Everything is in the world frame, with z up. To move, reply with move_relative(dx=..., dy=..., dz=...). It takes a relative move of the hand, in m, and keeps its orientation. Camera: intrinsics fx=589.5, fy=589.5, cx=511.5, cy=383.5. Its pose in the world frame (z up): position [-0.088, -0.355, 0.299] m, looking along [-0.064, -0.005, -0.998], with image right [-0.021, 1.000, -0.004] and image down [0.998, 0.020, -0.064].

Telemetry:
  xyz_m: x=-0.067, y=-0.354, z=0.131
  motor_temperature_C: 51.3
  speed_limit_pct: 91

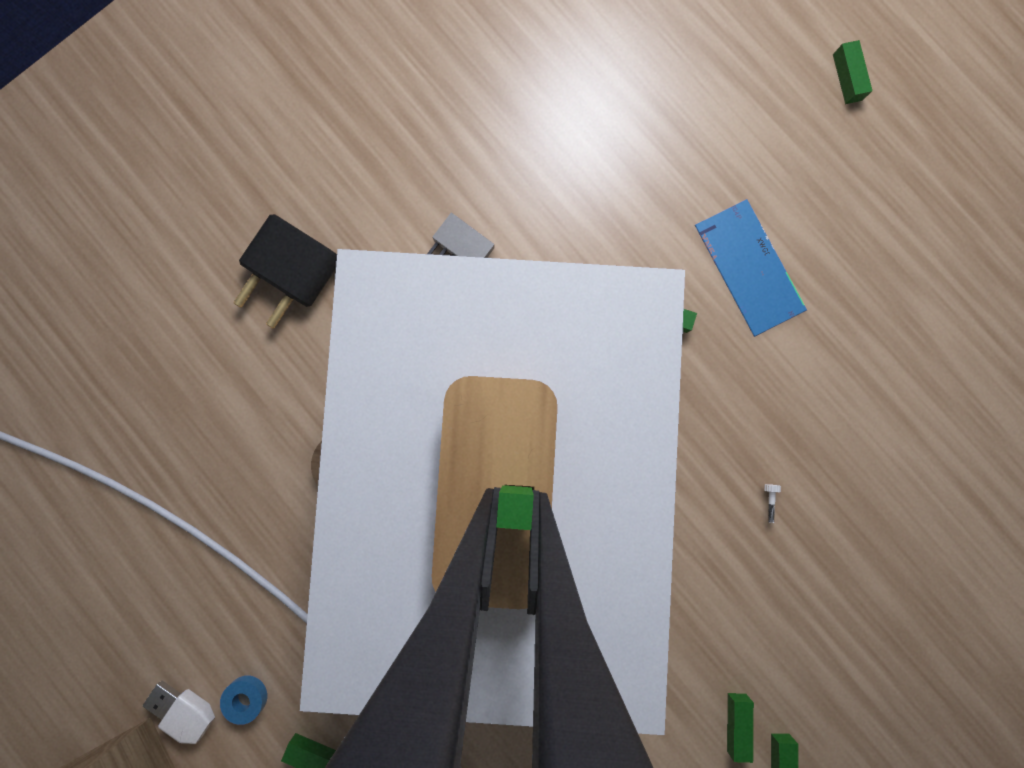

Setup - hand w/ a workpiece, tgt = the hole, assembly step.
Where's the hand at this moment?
x=-0.067, y=-0.354, z=0.131
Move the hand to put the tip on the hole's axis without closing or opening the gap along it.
move_relative(dx=0.000, dy=0.001, dz=0.000)
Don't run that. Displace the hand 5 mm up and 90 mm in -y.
move_relative(dx=0.000, dy=-0.090, dz=0.005)
